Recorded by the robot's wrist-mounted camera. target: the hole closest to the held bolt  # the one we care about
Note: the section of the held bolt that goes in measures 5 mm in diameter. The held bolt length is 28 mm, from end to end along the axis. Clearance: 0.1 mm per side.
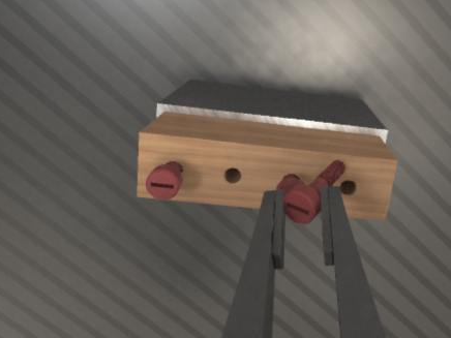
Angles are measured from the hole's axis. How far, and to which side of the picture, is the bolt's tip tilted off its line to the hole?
28° to the right
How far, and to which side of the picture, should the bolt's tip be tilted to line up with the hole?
28° to the left
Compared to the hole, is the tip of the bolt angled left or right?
Right.
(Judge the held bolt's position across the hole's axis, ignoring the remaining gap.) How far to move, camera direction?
8.5 mm away from the camera.
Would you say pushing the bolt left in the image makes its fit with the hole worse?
Yes
